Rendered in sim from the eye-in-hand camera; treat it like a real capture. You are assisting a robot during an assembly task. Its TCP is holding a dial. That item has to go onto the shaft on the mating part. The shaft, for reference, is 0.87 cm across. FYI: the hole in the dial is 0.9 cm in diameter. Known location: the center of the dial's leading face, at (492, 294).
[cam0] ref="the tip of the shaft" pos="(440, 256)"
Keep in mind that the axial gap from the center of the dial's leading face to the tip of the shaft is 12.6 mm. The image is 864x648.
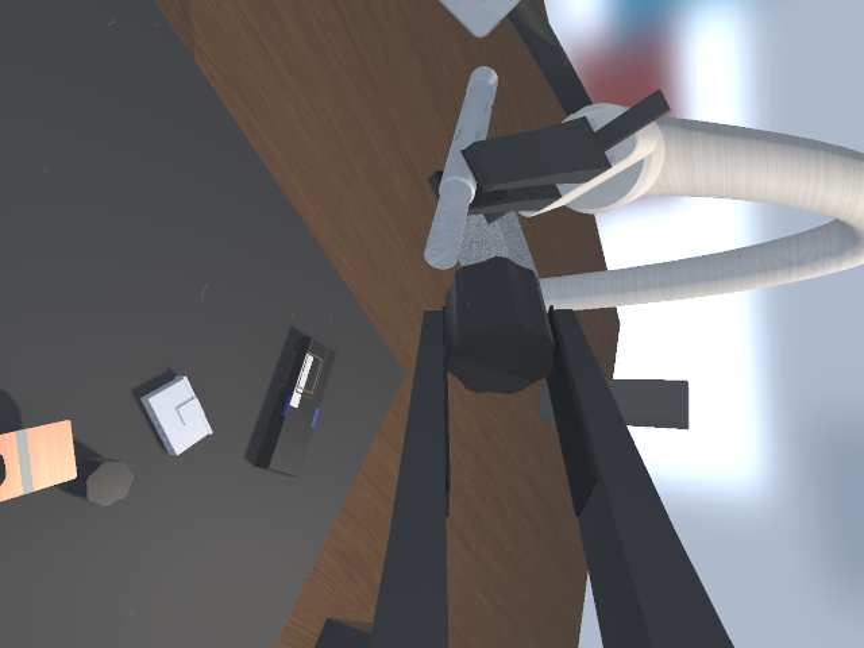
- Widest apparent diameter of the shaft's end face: 34 px
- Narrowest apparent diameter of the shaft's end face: 25 px
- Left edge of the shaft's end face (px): (424, 253)
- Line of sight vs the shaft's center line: 43°
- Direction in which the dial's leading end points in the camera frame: [0.00, -0.71, 0.71]
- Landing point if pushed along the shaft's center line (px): (497, 257)
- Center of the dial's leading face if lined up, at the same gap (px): (432, 292)
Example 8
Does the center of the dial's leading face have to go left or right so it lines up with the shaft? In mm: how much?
Left, 13.9 mm
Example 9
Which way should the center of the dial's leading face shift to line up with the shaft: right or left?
Left
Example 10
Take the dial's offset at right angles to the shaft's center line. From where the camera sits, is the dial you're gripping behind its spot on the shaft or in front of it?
In front
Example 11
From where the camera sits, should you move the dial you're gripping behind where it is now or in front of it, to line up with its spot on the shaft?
Behind
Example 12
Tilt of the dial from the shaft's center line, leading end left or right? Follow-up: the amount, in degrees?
Left, 9°
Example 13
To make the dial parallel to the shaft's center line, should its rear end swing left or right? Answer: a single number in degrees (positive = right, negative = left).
-9
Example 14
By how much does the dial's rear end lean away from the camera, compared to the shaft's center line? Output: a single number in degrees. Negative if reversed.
-7
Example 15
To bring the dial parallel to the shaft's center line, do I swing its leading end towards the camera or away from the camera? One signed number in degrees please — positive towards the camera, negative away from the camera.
7
